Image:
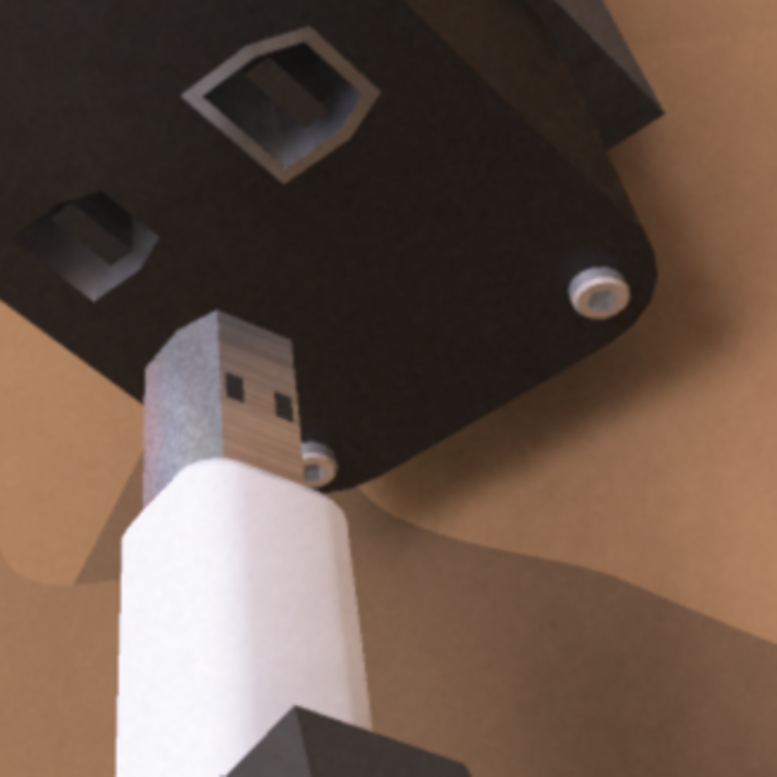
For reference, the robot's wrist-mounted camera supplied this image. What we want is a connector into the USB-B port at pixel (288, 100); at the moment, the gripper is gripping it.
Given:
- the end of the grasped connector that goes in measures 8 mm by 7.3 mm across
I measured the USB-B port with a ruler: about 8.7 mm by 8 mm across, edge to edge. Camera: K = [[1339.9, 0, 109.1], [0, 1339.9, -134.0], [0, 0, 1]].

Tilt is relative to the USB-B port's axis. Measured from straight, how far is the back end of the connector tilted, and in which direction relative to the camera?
3°, away from the camera

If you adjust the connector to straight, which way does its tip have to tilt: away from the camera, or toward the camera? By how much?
Away from the camera, 3 degrees

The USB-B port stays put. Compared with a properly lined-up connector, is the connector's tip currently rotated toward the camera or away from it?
The tip is rotated 3° toward the camera.

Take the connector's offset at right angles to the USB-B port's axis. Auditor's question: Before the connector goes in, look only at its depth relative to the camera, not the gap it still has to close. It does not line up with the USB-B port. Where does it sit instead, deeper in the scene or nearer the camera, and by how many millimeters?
Deeper in the scene, 12.4 mm

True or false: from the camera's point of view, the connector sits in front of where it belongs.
False

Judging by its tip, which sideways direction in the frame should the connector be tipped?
Left

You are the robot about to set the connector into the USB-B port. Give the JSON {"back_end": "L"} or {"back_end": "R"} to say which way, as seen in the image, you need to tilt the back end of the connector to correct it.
{"back_end": "R"}

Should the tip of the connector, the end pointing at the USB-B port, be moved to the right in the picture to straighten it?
No

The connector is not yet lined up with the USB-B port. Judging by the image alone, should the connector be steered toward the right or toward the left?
Toward the right

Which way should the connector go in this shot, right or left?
It should go right.

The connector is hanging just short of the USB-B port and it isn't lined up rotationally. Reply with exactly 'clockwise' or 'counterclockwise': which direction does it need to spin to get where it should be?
clockwise
